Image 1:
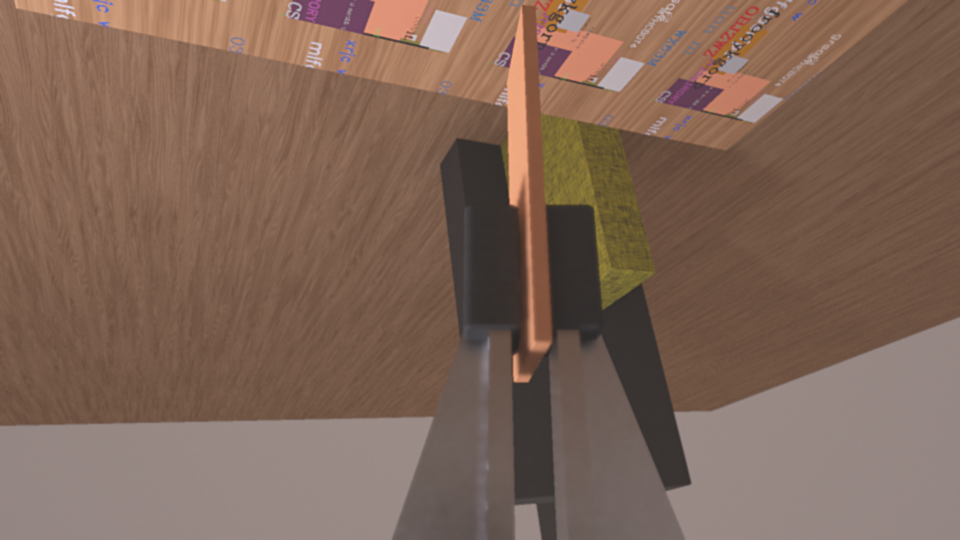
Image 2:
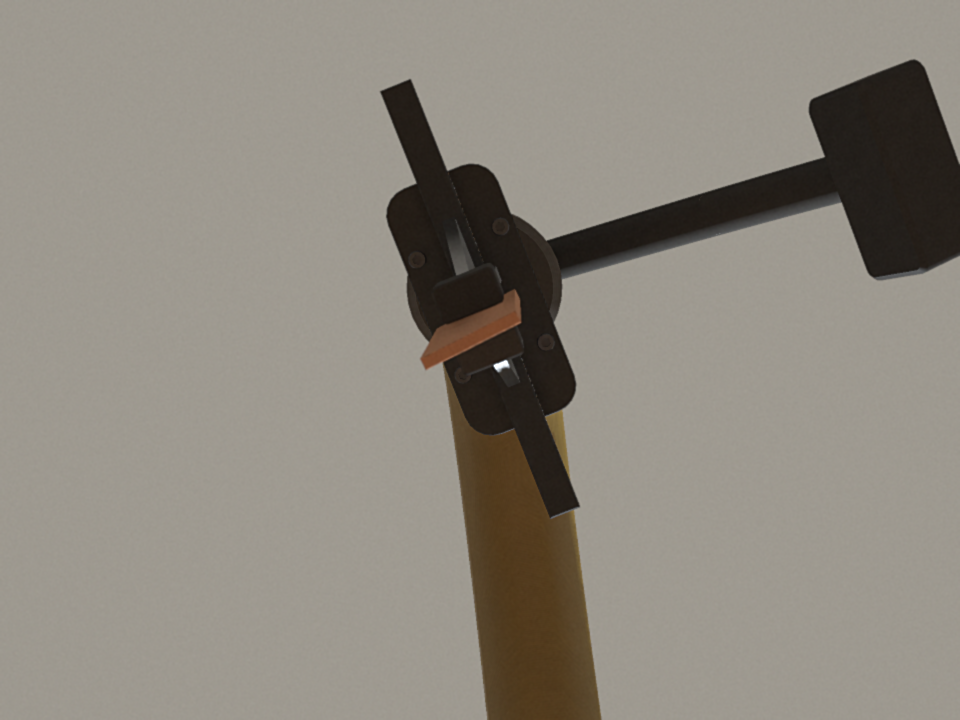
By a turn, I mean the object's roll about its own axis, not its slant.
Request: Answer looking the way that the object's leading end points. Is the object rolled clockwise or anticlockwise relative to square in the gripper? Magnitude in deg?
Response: 5° clockwise

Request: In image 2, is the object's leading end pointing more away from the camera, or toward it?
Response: toward
